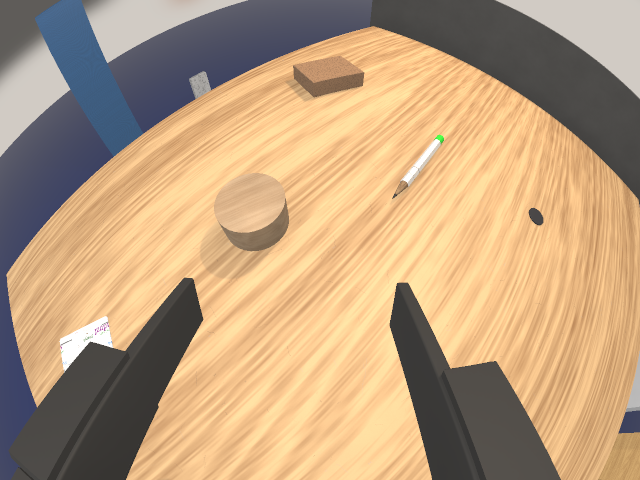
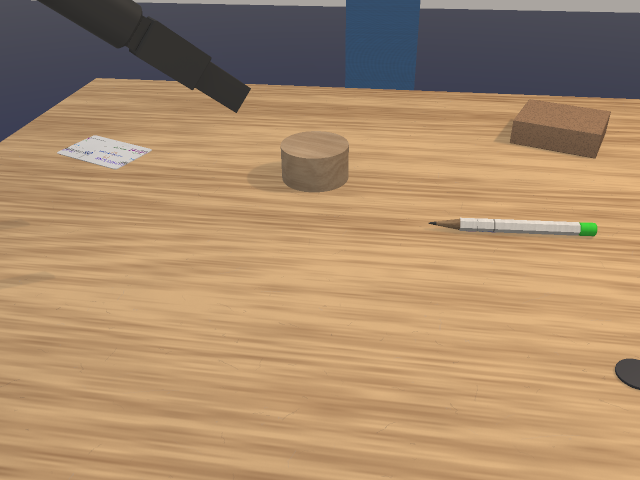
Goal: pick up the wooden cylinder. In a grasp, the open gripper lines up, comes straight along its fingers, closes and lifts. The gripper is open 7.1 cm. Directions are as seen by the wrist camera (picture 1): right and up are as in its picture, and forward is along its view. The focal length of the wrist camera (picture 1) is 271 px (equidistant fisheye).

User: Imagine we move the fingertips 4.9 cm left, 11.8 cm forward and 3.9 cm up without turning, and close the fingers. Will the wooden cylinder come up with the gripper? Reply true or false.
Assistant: false
